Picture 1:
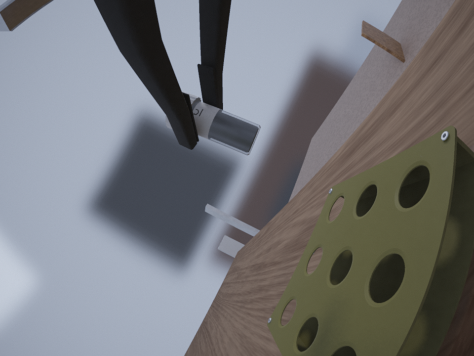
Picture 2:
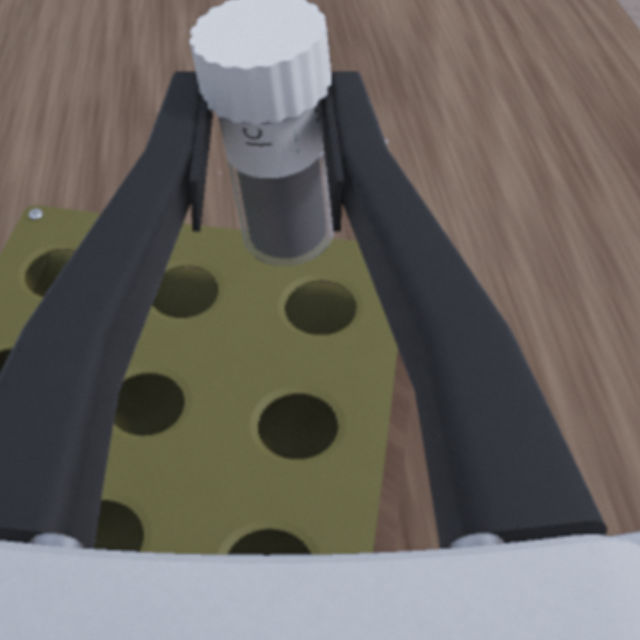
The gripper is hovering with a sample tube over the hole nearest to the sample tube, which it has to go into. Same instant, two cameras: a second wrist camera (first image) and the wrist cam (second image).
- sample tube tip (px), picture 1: [255, 140]
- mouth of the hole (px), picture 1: [365, 199]
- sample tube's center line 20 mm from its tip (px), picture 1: [222, 127]
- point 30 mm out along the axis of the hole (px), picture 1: [324, 177]
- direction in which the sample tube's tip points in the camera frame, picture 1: [0.92, 0.39, -0.03]
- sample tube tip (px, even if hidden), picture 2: [288, 235]
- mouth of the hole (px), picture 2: [297, 424]
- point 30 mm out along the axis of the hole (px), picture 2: [295, 360]
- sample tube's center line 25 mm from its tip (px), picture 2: [274, 143]
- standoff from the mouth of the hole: 75 mm
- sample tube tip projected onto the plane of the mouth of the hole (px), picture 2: [296, 426]
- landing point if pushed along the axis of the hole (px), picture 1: [365, 199]
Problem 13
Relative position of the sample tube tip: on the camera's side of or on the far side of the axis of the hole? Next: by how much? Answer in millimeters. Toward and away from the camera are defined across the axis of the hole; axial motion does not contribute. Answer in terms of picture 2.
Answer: 1 mm to the camera's side
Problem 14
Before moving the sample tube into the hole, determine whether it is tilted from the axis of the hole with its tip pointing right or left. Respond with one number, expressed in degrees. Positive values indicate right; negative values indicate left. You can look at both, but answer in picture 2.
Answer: 4
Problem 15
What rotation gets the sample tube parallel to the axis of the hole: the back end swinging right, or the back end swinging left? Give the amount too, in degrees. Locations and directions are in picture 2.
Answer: 4 deg right
